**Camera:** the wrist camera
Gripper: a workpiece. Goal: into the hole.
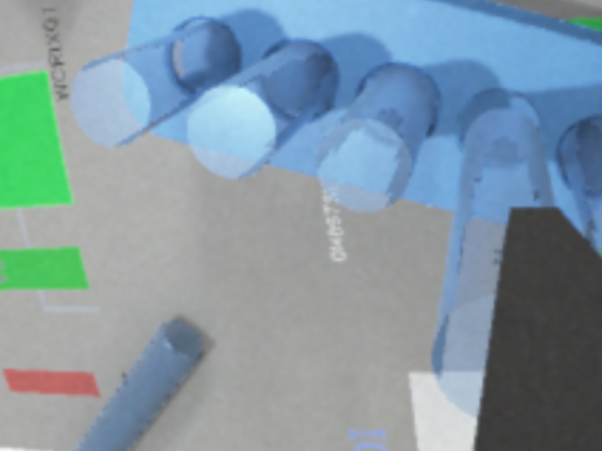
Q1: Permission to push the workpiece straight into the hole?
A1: Yes. It's lined up and straight, so guide it straight in.
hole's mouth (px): [499, 131]
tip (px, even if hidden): [503, 145]
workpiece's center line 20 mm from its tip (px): [504, 175]
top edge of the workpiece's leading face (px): [503, 111]
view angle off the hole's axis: 14°
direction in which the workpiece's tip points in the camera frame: [0.06, -0.34, 0.94]
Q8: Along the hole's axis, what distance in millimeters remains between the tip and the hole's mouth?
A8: Hard to tell from nearly end-on: probably 9 to 26 mm. A side view would help.
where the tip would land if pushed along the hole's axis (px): [502, 129]
